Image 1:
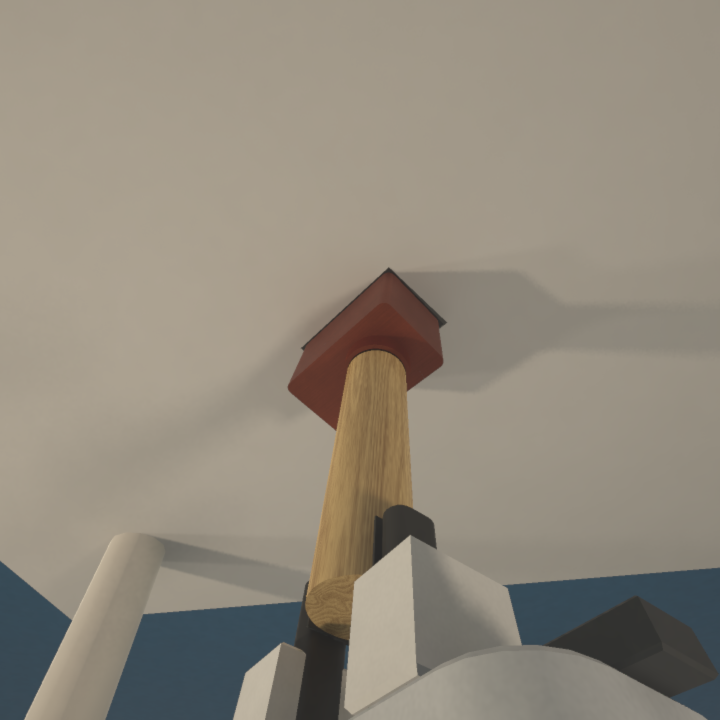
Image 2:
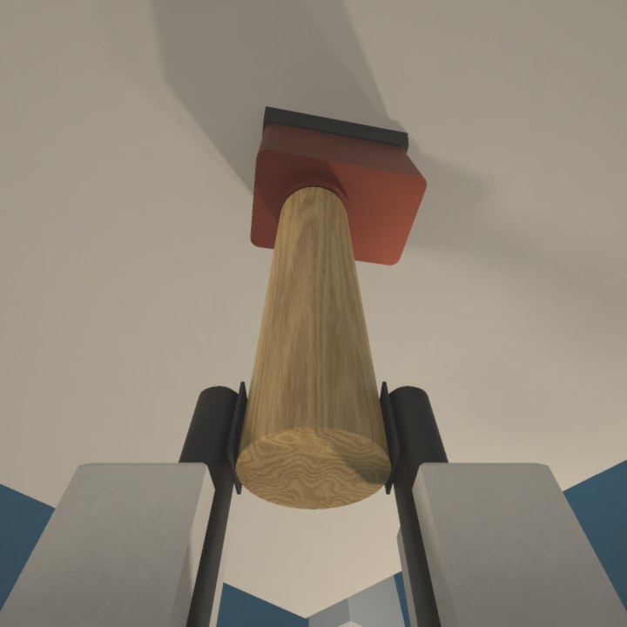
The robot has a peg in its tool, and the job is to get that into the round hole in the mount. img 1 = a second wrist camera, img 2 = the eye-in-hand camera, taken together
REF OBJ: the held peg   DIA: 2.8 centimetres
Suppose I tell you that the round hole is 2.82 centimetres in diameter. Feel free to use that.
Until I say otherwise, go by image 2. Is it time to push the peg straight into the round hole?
Yes. It's lined up and straight, so slide it straight in.
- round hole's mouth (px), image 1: [376, 374]
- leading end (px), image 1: [376, 376]
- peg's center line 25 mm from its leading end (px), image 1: [374, 407]
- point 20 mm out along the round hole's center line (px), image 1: [373, 398]
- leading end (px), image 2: [313, 220]
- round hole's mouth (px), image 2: [313, 218]
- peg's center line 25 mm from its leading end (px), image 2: [313, 248]
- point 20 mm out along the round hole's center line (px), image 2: [314, 241]
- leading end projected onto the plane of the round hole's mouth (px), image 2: [313, 218]
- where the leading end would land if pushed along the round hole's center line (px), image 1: [376, 374]
